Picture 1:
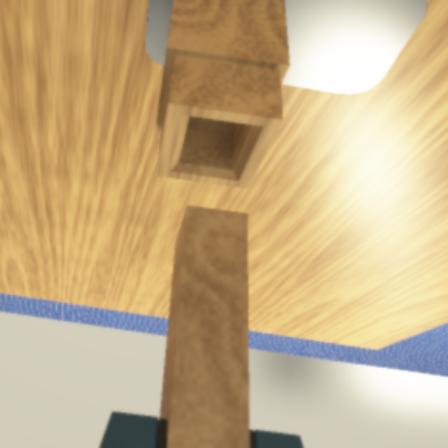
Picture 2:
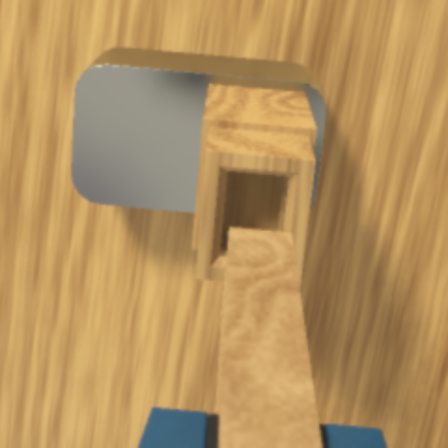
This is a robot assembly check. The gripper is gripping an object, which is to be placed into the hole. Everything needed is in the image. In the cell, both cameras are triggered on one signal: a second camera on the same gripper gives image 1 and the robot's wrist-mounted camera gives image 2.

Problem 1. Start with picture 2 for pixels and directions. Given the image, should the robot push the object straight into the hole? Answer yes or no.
Yes. It's lined up and straight, so slide it straight in.
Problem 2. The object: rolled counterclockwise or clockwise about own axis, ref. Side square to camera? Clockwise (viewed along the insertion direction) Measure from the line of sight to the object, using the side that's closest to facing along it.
clockwise
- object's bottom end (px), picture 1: [209, 228]
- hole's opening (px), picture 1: [212, 150]
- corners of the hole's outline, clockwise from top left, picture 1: [189, 120], [253, 129], [232, 176], [177, 168]
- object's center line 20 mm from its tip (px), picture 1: [204, 324]
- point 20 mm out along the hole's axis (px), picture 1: [209, 225]
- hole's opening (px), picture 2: [254, 221]
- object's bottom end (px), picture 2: [255, 275]
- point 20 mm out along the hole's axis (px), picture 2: [255, 272]
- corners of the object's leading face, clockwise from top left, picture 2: [229, 226], [291, 232], [281, 321], [221, 316]
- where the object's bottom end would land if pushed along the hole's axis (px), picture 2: [254, 221]
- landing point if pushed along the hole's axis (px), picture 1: [212, 150]
